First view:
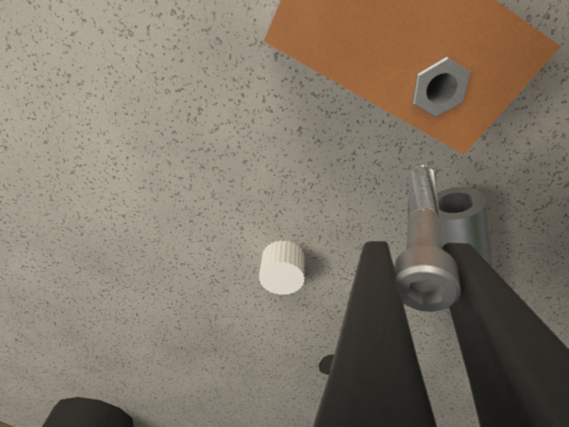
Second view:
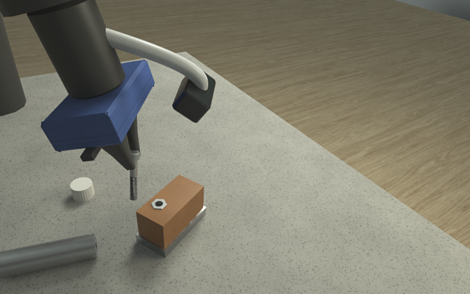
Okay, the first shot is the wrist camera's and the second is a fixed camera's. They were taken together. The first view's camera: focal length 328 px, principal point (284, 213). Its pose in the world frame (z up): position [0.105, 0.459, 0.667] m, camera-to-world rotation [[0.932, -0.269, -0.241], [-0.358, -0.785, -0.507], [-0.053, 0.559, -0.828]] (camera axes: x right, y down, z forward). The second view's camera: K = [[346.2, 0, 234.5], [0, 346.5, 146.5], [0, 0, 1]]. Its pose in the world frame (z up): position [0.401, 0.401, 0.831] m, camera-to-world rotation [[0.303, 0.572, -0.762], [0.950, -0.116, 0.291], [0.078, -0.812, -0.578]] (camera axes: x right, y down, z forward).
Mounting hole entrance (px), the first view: (441, 88)
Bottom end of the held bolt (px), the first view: (422, 176)
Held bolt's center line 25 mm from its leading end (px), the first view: (423, 217)
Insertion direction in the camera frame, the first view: [0.05, -0.56, 0.83]
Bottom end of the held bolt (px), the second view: (133, 198)
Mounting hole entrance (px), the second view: (158, 203)
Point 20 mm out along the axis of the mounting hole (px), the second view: (157, 189)
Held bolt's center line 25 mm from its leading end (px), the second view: (133, 177)
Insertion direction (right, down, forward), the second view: [-0.08, 0.81, 0.58]
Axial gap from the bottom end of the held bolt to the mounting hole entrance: 3.1 mm
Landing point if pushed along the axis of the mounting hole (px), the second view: (134, 201)
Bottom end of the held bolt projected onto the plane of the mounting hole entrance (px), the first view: (419, 171)
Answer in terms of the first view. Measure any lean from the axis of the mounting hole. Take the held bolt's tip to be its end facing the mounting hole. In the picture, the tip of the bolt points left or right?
right
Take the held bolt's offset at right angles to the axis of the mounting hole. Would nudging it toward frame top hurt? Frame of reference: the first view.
No
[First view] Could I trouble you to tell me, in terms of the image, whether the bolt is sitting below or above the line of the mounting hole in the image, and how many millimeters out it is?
Below, 26.3 mm
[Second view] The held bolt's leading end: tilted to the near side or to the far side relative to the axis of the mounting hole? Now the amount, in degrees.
15° to the near side
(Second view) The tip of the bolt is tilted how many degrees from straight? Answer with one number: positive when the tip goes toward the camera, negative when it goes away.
+15°
